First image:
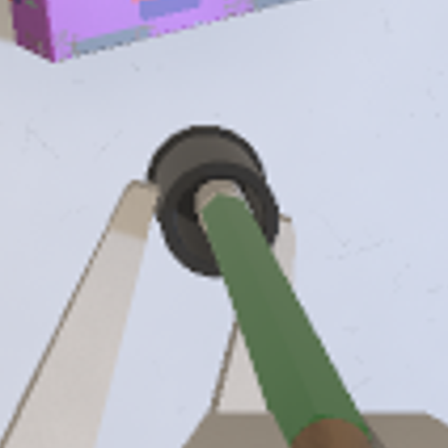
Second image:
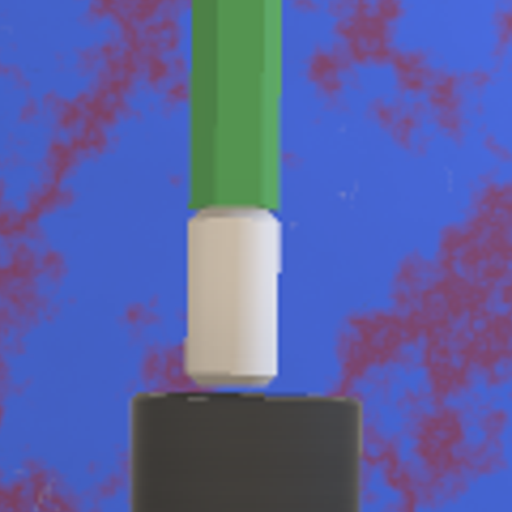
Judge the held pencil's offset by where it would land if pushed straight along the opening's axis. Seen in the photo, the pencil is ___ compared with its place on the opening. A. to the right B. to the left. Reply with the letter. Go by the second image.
B
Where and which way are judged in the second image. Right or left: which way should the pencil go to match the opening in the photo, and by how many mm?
Right, 1 mm
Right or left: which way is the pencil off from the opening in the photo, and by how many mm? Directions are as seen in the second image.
Left, 1 mm
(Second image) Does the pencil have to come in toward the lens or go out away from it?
in
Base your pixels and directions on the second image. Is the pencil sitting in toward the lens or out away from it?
out
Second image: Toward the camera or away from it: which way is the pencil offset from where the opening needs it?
Away
